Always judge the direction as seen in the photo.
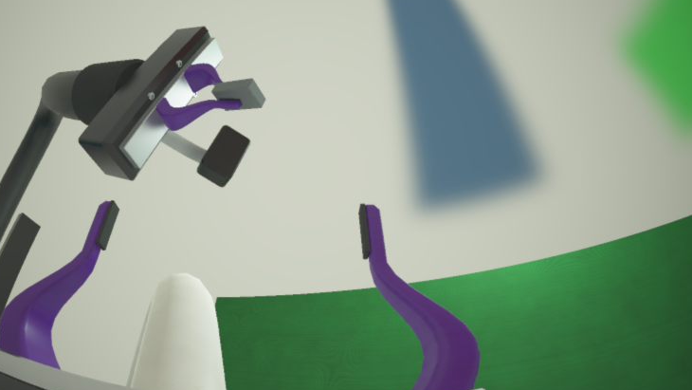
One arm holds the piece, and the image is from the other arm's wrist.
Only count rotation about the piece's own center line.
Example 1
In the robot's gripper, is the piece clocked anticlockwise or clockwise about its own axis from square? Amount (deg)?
anticlockwise, 5°
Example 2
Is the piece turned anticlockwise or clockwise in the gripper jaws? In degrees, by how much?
anticlockwise, 5°
